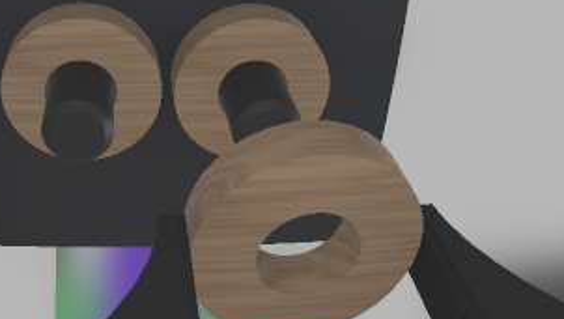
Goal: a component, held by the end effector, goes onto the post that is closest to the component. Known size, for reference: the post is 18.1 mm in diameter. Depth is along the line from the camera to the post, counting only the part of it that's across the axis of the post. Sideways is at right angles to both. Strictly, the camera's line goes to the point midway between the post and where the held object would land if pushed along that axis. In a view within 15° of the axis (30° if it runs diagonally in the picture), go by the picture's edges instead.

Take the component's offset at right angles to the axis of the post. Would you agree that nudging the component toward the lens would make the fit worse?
Yes
